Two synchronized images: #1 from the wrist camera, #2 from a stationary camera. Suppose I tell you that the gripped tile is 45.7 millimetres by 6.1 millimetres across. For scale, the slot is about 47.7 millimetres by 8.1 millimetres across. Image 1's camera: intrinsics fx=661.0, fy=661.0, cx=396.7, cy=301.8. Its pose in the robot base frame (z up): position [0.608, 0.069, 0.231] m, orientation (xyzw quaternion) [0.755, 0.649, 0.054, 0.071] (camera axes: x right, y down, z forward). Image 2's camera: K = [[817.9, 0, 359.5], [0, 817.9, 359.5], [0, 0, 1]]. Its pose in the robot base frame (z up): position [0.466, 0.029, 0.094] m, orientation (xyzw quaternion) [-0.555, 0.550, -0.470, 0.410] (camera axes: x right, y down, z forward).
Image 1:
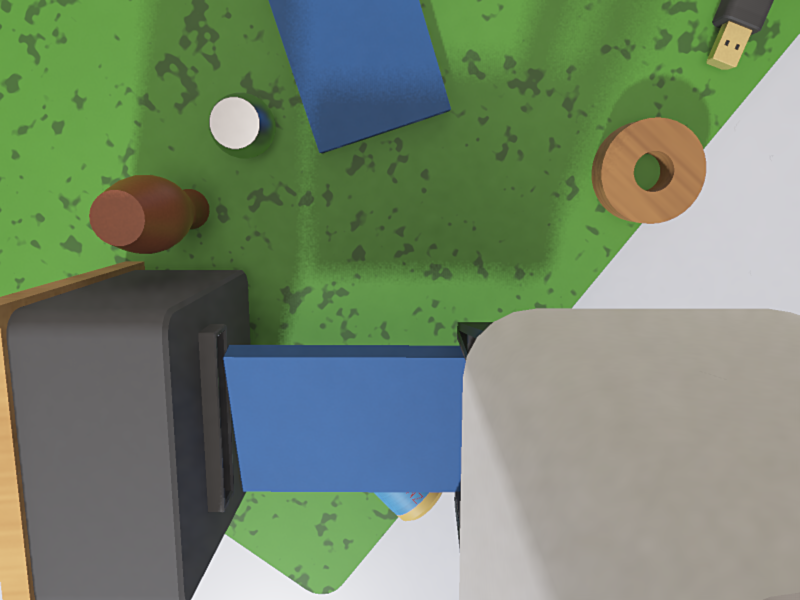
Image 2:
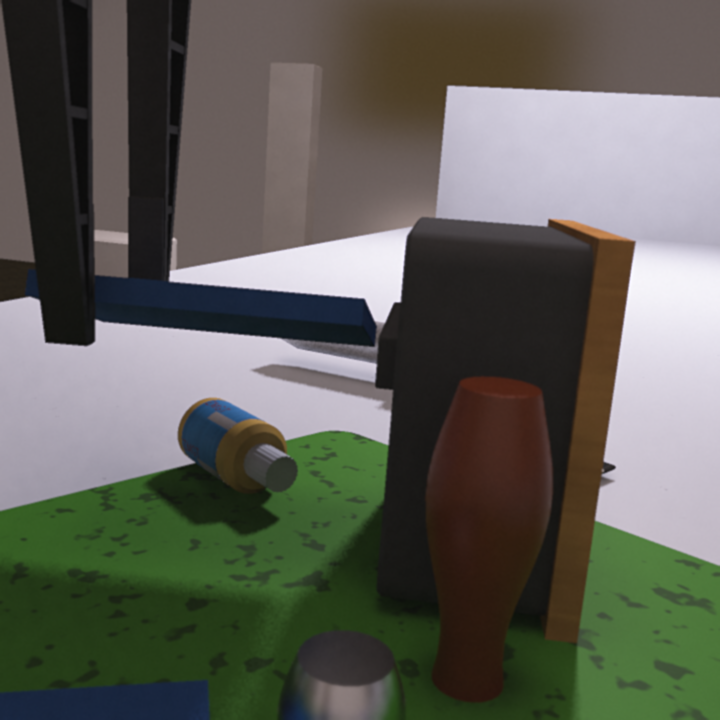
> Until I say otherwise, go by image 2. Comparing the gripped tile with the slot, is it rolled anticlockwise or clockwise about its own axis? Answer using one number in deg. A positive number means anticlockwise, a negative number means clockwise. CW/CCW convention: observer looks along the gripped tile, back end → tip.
18
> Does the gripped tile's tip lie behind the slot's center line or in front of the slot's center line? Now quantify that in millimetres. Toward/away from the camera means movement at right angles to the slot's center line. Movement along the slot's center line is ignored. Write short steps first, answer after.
Image 2: tip at x=370, y=325, slot at x=385, y=340
Image 1: tip at x=236, y=421, slot at x=225, y=417
Let g be the gap along the axis, d the offset away from image 2's camera, and s the offset downward in image 2
s ≈ -3.2 mm
In image 2 it looks 3.9 mm out along the axis: 1.0 g - 0.06 d = 3.9
In image 1 it looks 1.0 mm across the axis (down is positive): 0.86 d - 0.52 s = 1.0
Solving: g = 3.9 mm, d = -0.8 mm
=> In front, 0.8 mm
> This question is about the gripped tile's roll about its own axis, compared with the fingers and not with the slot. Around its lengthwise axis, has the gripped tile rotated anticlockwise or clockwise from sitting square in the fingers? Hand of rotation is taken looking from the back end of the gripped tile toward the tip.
Anticlockwise
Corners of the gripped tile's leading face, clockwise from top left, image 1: x=228, y=344, x=247, y=476, x=243, y=491, x=223, y=357
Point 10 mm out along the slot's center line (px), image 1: x=261, y=417
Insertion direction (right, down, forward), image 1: [-1.00, 0.00, 0.01]
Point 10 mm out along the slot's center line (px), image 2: x=345, y=336
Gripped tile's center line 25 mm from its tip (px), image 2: x=271, y=316
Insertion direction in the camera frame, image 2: [0.99, 0.09, -0.09]
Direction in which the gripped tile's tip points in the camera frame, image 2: [0.99, 0.09, -0.09]
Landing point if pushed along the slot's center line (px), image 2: x=386, y=326
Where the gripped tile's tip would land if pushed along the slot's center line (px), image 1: x=222, y=421
